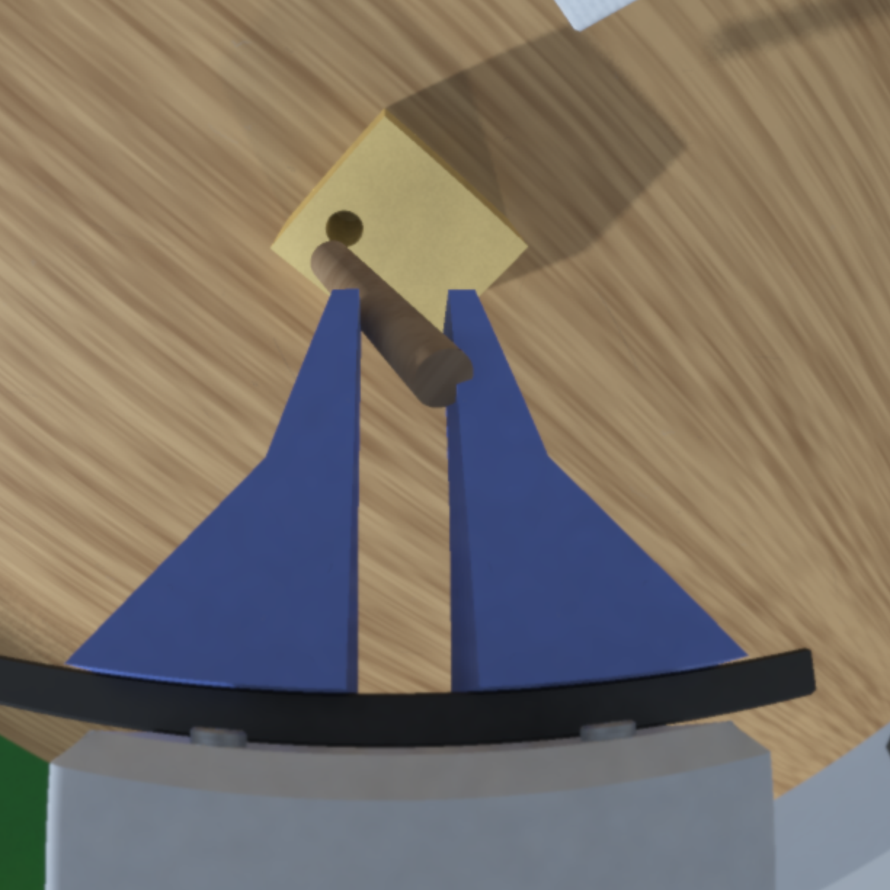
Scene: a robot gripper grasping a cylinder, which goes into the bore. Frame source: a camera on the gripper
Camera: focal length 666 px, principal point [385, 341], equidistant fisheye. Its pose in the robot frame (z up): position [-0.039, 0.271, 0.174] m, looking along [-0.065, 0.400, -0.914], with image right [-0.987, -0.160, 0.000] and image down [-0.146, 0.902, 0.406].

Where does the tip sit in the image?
[330, 261]
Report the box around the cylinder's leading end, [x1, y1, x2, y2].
[310, 240, 351, 281]
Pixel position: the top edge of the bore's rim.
[344, 210]
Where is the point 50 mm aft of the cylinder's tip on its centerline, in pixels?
[441, 376]
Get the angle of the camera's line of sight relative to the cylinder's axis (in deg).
23°
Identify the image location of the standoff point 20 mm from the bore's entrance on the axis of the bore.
[338, 253]
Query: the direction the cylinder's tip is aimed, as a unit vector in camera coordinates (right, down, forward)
[-0.34, -0.39, 0.86]
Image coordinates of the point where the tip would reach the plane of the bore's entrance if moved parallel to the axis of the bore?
[340, 226]
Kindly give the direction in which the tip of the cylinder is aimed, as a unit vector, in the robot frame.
[0.34, 0.05, -0.94]
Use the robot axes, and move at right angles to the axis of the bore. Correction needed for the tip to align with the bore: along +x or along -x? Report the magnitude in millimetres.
-x, 1.0 mm
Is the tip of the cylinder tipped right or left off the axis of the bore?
Left
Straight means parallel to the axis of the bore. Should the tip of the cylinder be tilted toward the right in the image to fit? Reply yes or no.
yes
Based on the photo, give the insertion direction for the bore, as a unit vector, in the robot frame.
[0.00, 0.00, -1.00]
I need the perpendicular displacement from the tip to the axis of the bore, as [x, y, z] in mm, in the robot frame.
[-1.0, 0.3, 0.0]
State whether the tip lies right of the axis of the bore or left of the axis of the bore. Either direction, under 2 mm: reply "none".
none
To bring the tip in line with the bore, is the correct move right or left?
Right
